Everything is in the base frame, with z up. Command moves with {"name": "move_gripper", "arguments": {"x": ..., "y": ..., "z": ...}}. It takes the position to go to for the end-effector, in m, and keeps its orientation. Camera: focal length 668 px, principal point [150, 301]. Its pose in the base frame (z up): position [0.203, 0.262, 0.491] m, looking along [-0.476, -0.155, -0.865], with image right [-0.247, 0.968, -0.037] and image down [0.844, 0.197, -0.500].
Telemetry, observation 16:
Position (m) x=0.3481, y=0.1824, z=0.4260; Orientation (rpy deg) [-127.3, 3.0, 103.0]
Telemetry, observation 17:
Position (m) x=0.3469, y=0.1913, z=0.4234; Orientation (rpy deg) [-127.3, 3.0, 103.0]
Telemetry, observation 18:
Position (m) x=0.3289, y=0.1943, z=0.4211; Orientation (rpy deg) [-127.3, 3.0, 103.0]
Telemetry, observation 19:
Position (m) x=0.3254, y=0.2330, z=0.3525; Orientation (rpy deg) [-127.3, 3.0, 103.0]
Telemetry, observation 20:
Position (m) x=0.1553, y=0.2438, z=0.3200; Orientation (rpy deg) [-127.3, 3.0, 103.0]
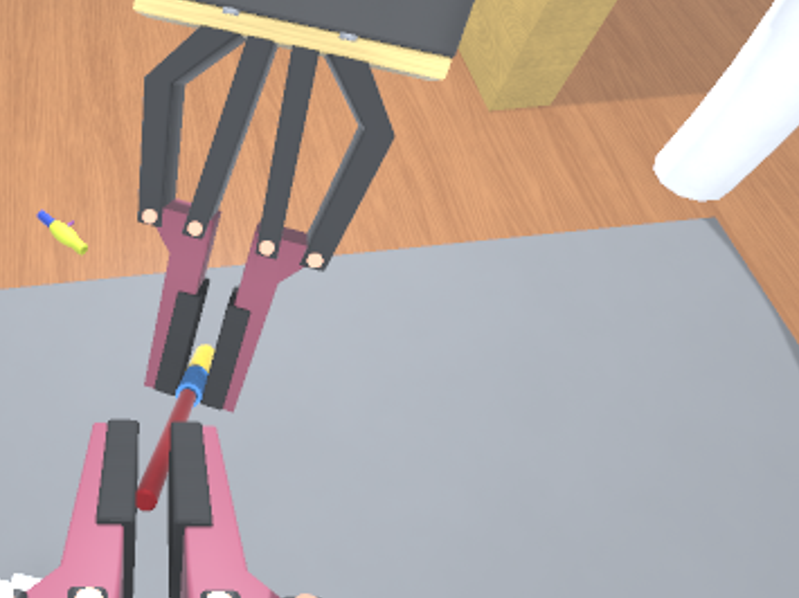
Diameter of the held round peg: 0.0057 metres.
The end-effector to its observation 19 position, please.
{"name": "move_gripper", "arguments": {"x": 0.3254, "y": 0.2330, "z": 0.3525}}
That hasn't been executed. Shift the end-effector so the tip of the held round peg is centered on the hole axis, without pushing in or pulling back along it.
{"name": "move_gripper", "arguments": {"x": 0.1554, "y": 0.2439, "z": 0.3199}}
